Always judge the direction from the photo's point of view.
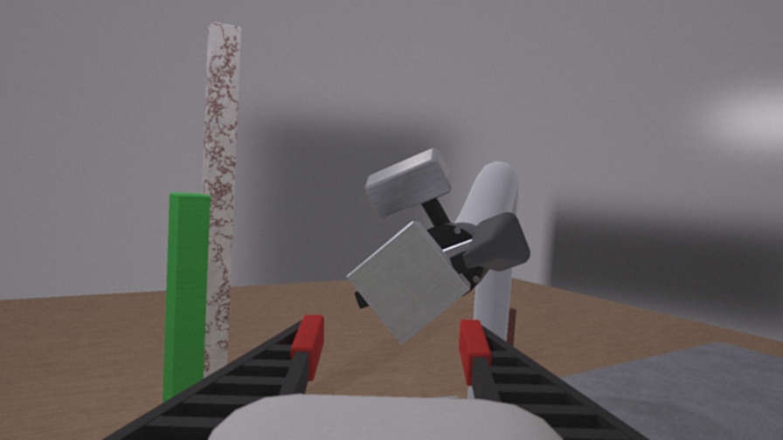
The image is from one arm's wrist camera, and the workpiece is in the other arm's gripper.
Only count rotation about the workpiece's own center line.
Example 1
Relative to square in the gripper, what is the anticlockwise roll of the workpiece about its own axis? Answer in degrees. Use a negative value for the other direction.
19
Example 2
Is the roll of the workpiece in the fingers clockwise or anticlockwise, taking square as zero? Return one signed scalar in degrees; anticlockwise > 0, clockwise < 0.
19
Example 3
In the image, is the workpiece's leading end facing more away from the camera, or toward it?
toward
